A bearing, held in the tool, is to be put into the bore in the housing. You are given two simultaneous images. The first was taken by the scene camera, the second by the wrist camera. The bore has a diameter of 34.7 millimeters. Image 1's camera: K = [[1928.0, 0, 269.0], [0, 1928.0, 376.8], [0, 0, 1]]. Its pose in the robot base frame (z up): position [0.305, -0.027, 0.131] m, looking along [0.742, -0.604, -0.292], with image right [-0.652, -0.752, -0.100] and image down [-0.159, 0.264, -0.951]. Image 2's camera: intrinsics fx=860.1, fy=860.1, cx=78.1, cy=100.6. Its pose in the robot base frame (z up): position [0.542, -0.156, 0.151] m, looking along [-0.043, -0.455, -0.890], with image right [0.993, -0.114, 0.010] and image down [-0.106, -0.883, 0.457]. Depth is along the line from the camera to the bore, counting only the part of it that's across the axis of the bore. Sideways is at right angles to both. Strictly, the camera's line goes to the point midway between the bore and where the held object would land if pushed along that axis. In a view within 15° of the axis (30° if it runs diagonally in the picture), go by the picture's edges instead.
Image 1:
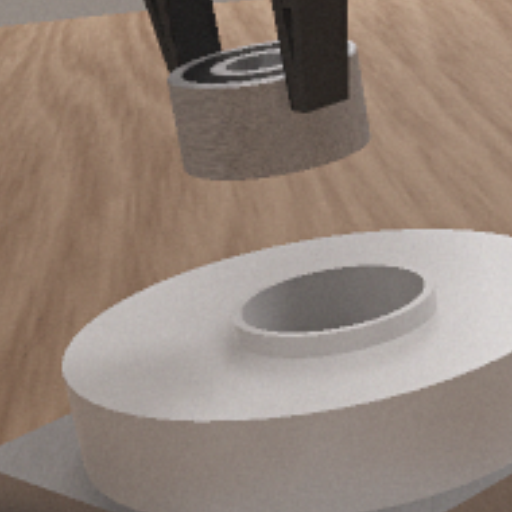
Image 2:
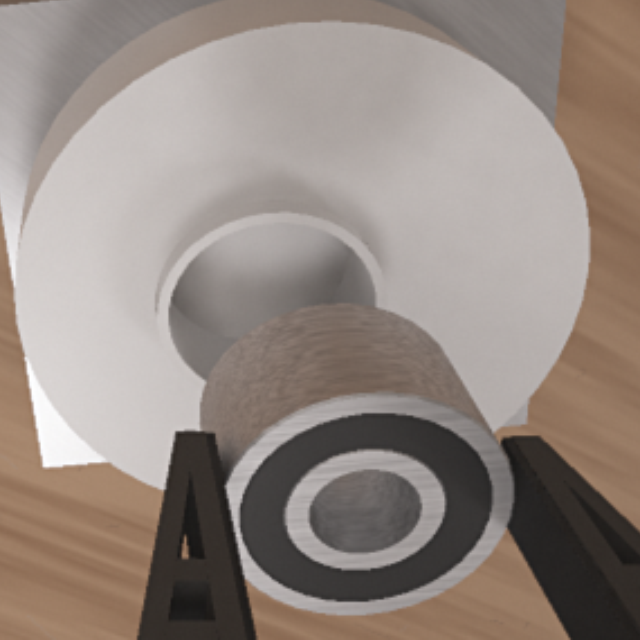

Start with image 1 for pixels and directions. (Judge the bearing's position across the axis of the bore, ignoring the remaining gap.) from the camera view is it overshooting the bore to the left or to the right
to the left

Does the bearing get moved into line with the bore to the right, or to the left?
right

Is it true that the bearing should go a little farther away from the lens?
Yes

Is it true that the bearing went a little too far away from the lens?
No

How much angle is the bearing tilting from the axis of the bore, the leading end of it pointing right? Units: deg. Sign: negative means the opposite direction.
-1
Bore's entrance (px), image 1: [332, 297]
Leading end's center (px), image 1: [276, 151]
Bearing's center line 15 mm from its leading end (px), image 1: [262, 69]
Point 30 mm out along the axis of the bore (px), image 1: [304, 142]
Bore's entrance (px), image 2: [271, 313]
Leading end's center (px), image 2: [327, 411]
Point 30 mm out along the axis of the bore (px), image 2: [318, 446]
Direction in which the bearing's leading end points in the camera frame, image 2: [0.01, -0.37, 0.93]
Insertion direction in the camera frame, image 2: [0.00, -0.36, 0.93]
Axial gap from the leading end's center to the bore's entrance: 30 mm
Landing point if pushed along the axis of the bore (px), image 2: [278, 283]
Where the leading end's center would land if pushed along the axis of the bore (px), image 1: [305, 307]
